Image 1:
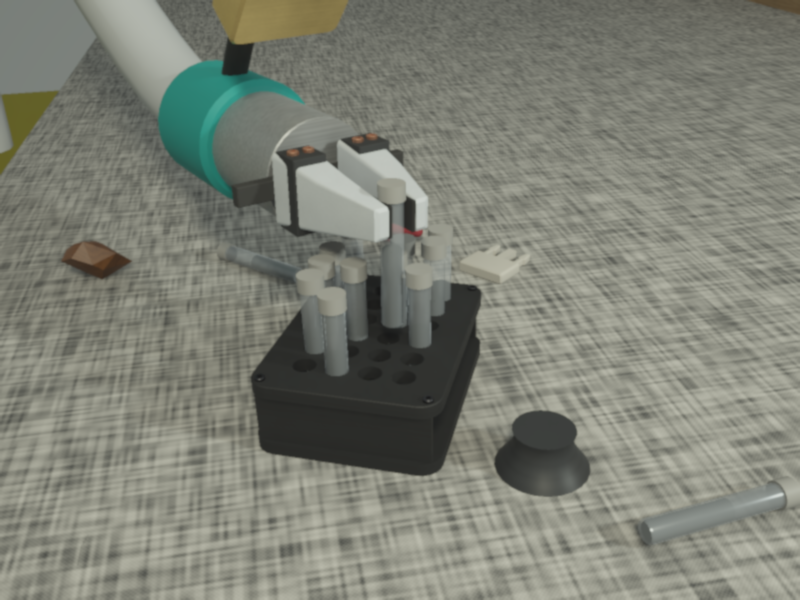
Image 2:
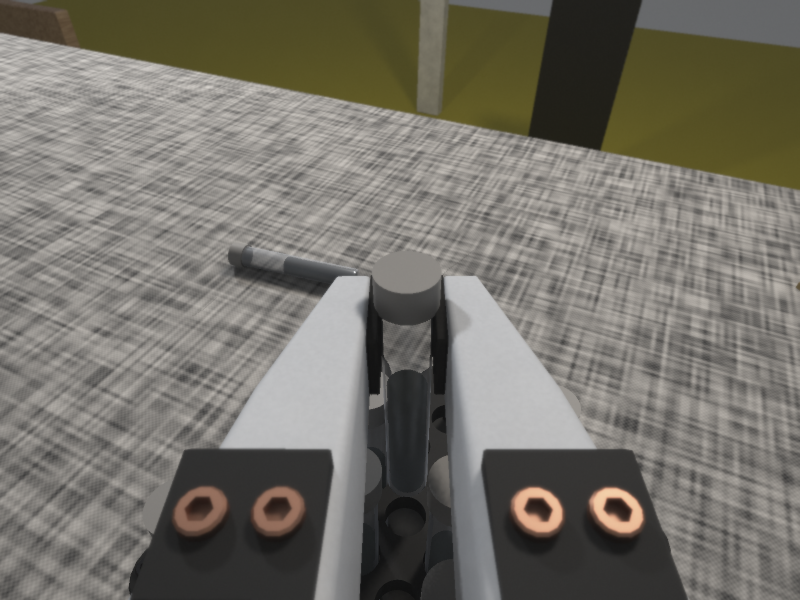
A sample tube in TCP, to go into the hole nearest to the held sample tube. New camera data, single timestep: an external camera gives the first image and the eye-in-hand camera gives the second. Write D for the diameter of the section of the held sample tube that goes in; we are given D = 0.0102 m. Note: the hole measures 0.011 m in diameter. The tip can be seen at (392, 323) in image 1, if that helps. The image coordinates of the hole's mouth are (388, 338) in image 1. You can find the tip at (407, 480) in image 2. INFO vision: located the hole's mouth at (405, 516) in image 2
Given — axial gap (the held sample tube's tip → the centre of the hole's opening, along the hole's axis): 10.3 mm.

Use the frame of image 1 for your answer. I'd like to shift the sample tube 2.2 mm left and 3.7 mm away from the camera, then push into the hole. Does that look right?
Yes. It's already straight, so go ahead.
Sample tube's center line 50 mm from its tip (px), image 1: (391, 222)
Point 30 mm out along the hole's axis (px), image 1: (386, 281)
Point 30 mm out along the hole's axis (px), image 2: (408, 451)
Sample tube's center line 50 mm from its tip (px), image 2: (406, 343)
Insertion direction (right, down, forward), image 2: [-0.01, 0.75, 0.66]
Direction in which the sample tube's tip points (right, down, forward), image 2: [0.01, 0.76, 0.65]
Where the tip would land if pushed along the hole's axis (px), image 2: (406, 500)
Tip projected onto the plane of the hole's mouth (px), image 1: (393, 342)
